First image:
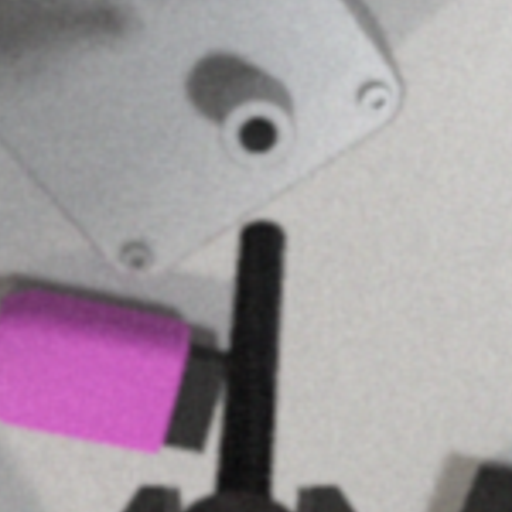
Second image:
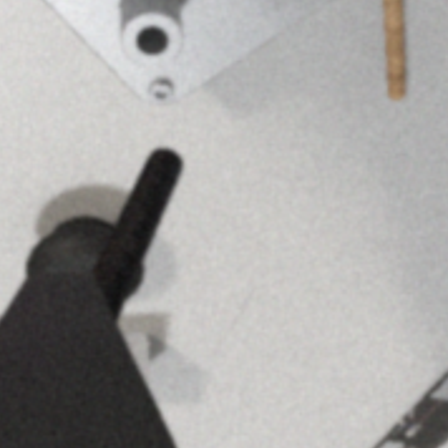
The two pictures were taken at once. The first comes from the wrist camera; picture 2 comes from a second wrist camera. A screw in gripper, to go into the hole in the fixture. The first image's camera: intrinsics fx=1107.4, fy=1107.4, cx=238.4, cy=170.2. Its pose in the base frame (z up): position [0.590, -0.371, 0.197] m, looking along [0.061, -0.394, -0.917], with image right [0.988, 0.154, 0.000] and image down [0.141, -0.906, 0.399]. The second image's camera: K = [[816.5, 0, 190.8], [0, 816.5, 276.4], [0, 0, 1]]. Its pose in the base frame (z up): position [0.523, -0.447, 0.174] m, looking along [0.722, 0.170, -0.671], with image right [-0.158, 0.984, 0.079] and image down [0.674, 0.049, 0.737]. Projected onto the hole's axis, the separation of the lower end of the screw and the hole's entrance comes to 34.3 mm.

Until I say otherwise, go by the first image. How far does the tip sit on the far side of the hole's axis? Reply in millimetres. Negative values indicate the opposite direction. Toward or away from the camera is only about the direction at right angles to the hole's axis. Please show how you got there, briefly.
The first image: tip at (262, 234), hole at (258, 135)
The second image: tip at (166, 161), hole at (152, 41)
Let g be the gap along the axis, d the offset away from the first image's camera, and s the offset to the right in the first image
s ≈ 0.0 mm
In the first image it looks 12.1 mm out along the axis: 0.37 g + 0.93 d = 12.1
In the second image it looks 18.0 mm out along the axis: 0.52 g + 0.85 s = 18.0
Solving: g = 34.6 mm, d = -0.8 mm
Answer: -0.8
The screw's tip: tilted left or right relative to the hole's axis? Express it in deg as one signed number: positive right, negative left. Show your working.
Tip at (262, 234)
30 mm back along its center line: (246, 442)
If it were straight, that would be at (268, 373)
The difference has a component of 25.6 px left
At about 10.0 px/mm, that's 25.6 / 10.0 = 2.6 mm
Its rear end leans asin(2.6 / 30) = 5° that way, so its tip points right
Answer: +5
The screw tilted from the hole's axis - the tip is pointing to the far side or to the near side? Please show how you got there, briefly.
If it were straight, the screw would be seen about 27° from end-on
It's seen about 45° from end-on
Its rear end leans 45 - 27 = 18° to the far side, so its tip points to the near side
Answer: near side
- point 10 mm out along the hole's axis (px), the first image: (259, 161)
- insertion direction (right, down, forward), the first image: [0.00, -0.40, 0.92]
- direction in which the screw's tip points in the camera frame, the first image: [0.07, -0.67, 0.74]
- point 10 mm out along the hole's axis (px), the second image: (155, 72)
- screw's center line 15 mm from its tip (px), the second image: (138, 222)
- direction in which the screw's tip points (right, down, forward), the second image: [0.24, -0.67, 0.70]
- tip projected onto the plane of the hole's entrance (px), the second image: (155, 40)
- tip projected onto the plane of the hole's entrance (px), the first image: (258, 131)
